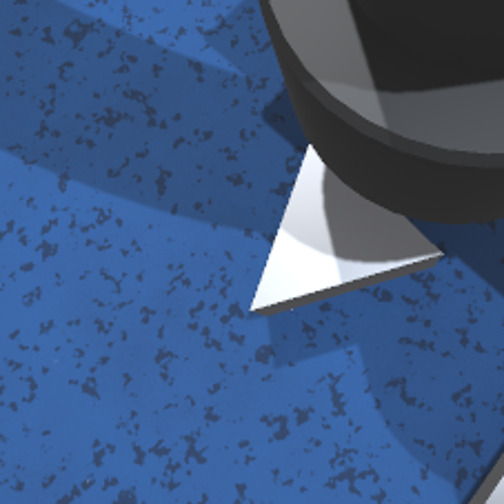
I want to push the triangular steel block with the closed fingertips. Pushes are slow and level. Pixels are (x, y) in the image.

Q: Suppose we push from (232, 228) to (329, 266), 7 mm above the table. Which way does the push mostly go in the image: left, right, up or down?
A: right

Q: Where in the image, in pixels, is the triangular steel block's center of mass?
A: (338, 237)

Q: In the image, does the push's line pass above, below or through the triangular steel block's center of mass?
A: Below it

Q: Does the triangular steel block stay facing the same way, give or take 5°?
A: No.
